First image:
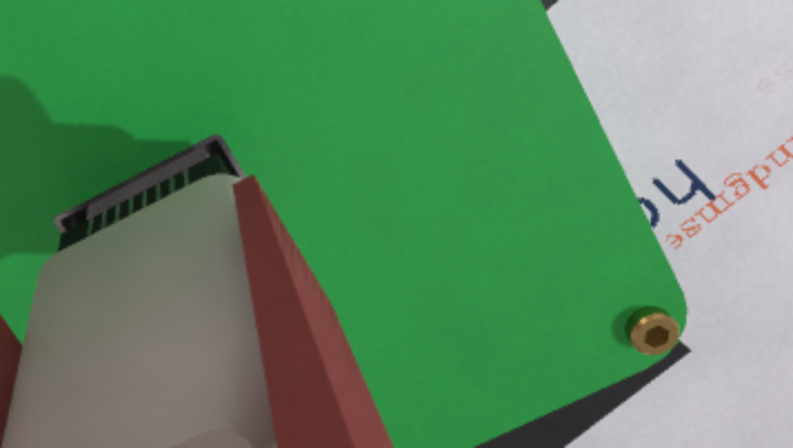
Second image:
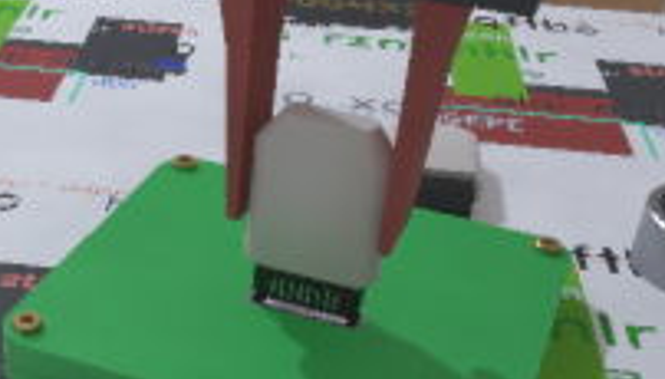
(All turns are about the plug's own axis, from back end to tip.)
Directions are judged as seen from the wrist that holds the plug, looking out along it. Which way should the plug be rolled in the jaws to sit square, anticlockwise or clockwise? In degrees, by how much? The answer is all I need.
0°
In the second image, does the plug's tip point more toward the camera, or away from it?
Away
